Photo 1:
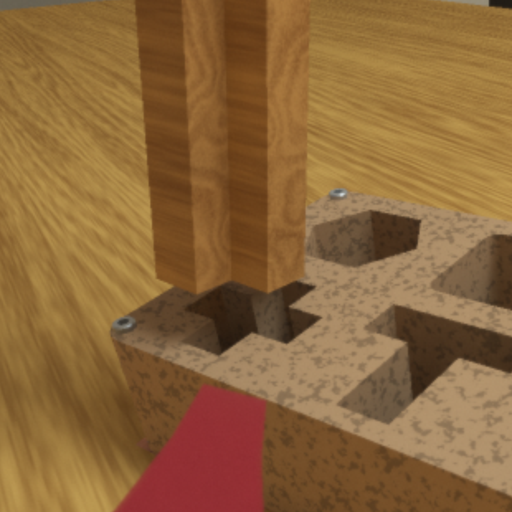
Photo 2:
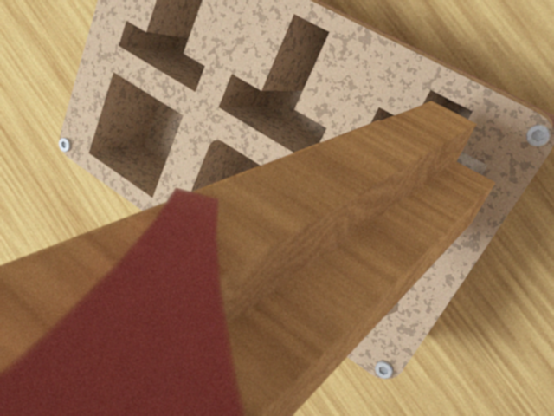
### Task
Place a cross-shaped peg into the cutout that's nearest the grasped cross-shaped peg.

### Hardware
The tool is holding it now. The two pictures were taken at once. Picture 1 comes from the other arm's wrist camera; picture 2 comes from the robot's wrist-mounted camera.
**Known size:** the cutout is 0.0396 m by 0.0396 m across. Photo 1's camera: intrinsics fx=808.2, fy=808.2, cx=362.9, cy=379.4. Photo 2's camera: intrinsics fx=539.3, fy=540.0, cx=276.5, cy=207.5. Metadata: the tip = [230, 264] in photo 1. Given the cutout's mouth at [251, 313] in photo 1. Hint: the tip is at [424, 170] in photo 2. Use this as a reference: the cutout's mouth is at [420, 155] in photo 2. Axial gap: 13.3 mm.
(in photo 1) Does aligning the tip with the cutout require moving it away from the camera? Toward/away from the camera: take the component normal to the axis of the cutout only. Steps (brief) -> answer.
Photo 1: tip at [230, 264], cutout at [251, 313]
Photo 2: tip at [424, 170], cutout at [420, 155]
Let g be the gap along the axis, d the offset away from photo 1's camera, and s the offset to the right in photo 1
s ≈ -2.6 mm
In photo 1 it looks 13.8 mm out along the axis: 0.87 g + 0.49 d = 13.8
In photo 2 it looks 4.7 mm across the axis (down is positive): 1.0 d - 0.08 s = 4.7
Solving: g = 13.3 mm, d = 4.5 mm
Final answer: No

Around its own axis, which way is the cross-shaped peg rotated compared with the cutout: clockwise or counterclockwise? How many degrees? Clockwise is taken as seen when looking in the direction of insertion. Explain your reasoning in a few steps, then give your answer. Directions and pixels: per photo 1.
Across its tip, its midline runs from [179, 246] to [286, 284]
Matched to the cutout, that would run from [180, 246] to [285, 285]
So it's rolled about 2° counterclockwise
Final answer: 2° counterclockwise

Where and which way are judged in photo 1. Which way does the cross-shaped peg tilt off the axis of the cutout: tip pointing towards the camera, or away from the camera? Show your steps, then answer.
If it were straight, the cross-shaped peg would be seen about 64° from end-on
It's seen about 68° from end-on
Its rear end leans 68 - 64 = 4° away from the camera, so its tip points towards the camera
Final answer: Towards

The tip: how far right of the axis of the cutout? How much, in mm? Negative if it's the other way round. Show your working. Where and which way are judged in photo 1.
Tip at [230, 264], cutout at [251, 313]
Gap along the axis ≈ 13.3 mm
Pushed straight in, it lands at [240, 307]
Its miss has a component of 9.4 px left
Scale that way ≈ 3.64 px/mm
Offset = 9.4 / 3.64 = 2.6 mm
Final answer: -2.6

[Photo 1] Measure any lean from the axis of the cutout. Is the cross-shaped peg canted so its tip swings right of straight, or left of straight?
Left
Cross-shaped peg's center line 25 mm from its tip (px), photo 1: [227, 172]
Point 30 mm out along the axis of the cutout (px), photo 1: [228, 211]
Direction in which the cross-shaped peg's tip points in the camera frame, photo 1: [-0.06, 0.87, 0.50]
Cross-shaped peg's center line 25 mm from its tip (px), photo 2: [391, 192]
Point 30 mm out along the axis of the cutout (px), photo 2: [397, 165]
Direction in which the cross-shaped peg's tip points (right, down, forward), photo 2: [0.57, -0.29, 0.77]
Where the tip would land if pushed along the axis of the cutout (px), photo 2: [432, 165]

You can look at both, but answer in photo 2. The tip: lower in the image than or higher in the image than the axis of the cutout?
Lower

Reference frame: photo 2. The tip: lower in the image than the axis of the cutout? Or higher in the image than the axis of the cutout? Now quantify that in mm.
3.1 mm lower
